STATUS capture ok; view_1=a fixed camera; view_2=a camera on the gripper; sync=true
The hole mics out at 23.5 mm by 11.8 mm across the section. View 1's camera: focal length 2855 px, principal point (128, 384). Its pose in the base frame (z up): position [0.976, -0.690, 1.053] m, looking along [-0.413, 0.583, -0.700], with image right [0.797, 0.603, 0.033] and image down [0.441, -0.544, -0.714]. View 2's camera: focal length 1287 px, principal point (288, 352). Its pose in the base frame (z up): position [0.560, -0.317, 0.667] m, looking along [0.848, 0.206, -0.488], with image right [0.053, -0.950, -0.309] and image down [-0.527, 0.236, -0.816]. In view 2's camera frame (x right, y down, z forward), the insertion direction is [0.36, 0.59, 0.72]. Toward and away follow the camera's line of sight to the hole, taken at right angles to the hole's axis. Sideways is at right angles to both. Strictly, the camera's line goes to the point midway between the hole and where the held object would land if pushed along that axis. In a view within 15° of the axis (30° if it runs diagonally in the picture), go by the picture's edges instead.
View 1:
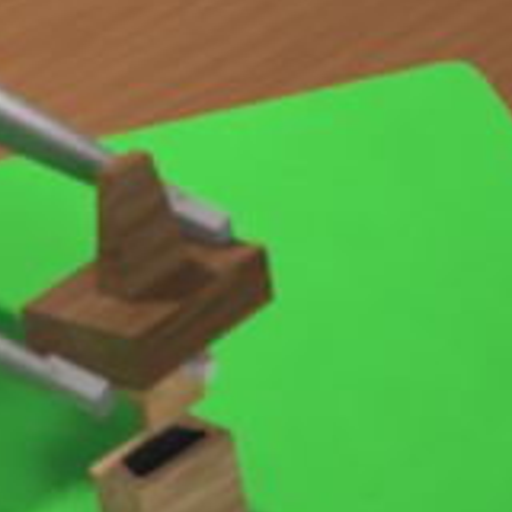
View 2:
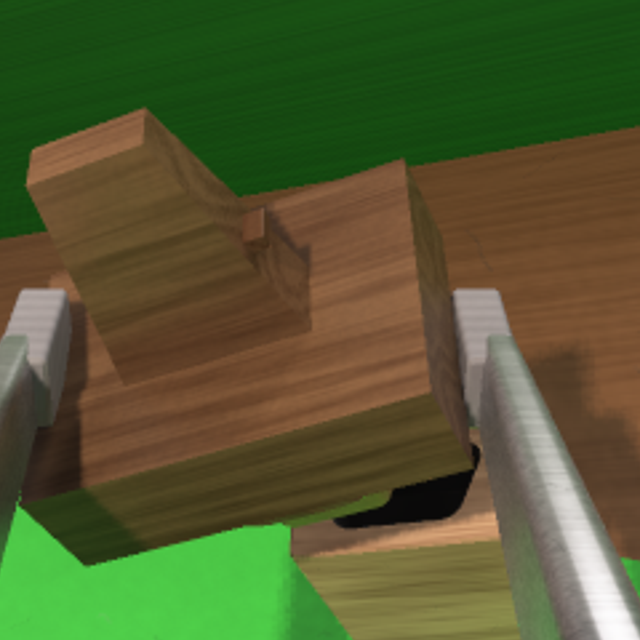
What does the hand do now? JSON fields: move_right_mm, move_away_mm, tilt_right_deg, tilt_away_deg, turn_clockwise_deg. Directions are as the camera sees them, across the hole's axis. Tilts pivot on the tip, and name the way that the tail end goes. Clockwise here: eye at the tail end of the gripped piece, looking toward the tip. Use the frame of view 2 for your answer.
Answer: {"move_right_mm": 7.5, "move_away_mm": -0.5, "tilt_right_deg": 2, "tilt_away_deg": -1, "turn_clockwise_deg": 8}
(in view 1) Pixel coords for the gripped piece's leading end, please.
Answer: (167, 411)
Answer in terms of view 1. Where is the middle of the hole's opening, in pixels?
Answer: (161, 449)
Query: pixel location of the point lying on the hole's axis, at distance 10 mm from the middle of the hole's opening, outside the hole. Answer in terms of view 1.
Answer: (153, 414)
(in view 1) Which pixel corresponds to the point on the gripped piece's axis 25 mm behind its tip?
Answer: (151, 322)
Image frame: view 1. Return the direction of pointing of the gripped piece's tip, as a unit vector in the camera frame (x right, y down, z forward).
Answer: [0.16, 0.86, 0.48]
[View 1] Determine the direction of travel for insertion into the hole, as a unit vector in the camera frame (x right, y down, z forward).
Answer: [0.19, 0.84, 0.50]
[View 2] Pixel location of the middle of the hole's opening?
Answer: (397, 486)
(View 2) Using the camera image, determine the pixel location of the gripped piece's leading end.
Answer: (336, 490)
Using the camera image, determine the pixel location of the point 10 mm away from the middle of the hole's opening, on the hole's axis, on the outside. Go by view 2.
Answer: (375, 448)
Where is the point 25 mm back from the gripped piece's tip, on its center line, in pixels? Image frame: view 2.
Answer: (261, 387)
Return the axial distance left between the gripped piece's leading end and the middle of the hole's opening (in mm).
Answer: 5.9
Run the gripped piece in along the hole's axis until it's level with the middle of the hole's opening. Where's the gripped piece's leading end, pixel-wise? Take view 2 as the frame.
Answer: (350, 511)
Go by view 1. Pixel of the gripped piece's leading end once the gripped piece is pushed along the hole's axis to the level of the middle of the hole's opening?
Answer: (172, 432)
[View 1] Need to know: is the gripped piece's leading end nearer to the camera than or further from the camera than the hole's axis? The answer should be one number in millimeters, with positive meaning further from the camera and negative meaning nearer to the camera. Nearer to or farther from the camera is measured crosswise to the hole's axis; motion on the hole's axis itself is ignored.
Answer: +6.7
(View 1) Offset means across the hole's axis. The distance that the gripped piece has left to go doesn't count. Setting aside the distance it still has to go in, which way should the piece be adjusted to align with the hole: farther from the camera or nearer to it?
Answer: Nearer
